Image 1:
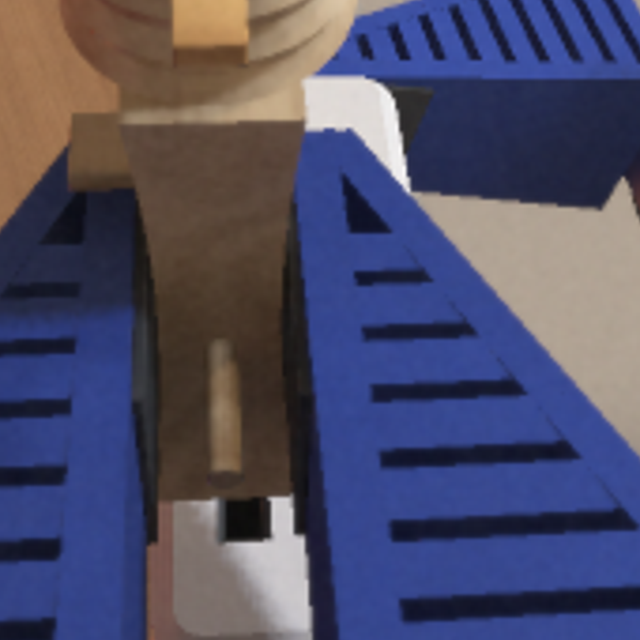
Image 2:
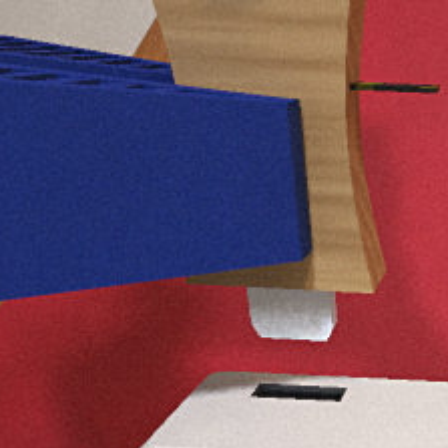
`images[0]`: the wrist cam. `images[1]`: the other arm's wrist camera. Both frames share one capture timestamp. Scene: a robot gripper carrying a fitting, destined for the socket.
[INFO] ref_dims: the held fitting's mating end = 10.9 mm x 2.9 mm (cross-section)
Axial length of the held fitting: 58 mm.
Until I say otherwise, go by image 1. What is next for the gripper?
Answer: Shift the fitting 1.5 mm right. Then push it straight in.

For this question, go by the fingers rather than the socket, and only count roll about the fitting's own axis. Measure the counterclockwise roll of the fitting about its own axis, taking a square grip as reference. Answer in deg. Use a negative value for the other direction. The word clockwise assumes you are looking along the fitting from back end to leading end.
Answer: 0

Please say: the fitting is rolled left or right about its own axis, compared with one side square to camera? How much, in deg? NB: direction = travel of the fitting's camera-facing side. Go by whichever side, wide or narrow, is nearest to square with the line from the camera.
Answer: 0°
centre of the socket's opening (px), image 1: [242, 477]
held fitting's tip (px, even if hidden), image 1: [223, 428]
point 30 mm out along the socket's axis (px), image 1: [238, 245]
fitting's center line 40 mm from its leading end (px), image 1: [210, 55]
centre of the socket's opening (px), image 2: [299, 392]
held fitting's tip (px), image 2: [296, 336]
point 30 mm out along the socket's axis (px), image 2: [275, 161]
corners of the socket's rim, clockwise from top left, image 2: [263, 385], [342, 389], [337, 399], [255, 395]
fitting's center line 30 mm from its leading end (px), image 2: [271, 87]
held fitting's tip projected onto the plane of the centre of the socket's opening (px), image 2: [301, 387]
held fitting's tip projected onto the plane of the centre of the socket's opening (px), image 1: [225, 479]
